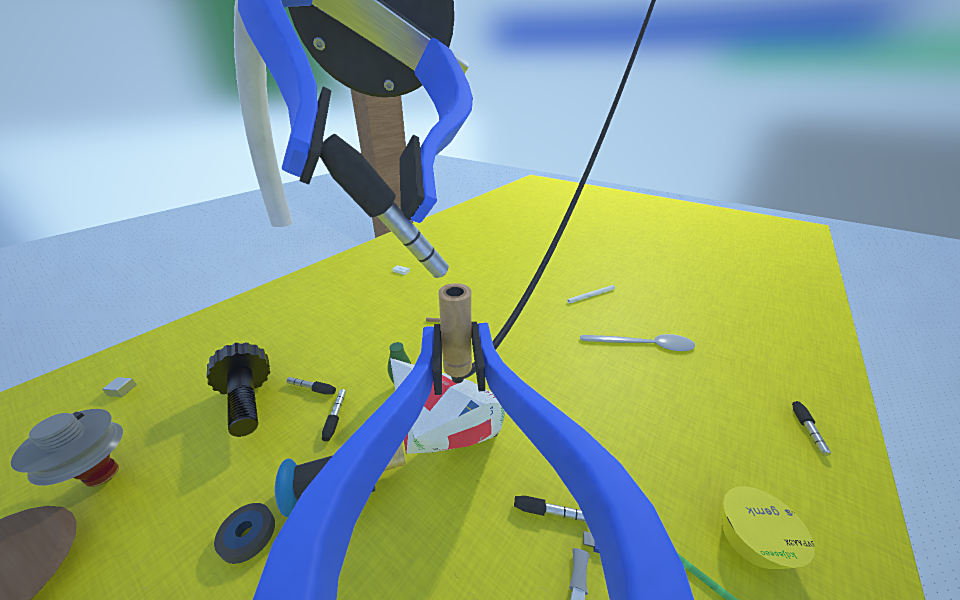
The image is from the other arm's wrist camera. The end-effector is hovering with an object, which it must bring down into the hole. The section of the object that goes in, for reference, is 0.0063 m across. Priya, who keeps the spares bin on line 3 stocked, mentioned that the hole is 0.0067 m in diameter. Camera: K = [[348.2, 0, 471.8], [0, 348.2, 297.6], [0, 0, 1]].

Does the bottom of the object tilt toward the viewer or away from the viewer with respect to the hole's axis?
Away
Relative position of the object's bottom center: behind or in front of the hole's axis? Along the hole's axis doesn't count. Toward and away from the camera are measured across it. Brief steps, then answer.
Bottom at [442, 272], hole at [454, 291]
Gap along the axis ≈ 11.4 mm
Pushed straight in, it lands at [444, 300]
Its miss has a component of 8.2 px toward the viewer
Scale that way ≈ 1.51 px/mm
Offset = 8.2 / 1.51 = 5.4 mm
So: In front
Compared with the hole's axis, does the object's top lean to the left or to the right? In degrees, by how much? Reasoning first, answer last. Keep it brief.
Bottom at [442, 272]
50 mm back along its center line: [327, 143]
If it were straight, that would be at [433, 102]
The difference has a component of 106.0 px to the left
At about 4.03 px/mm, that's 106.0 / 4.03 = 26.3 mm
Its top leans asin(26.3 / 50) = 32° that way, so its bottom points to the right
So: Left, 32°
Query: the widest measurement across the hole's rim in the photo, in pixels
18 px
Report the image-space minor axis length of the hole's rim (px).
10 px
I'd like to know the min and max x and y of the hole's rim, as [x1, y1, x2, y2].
[445, 287, 463, 296]
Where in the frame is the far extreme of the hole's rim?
[454, 287]
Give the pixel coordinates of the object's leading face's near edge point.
[443, 276]
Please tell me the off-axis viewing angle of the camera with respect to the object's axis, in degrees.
57°
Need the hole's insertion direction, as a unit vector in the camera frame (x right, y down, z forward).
[0.00, 0.83, 0.55]
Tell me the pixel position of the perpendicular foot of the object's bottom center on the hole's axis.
[454, 264]
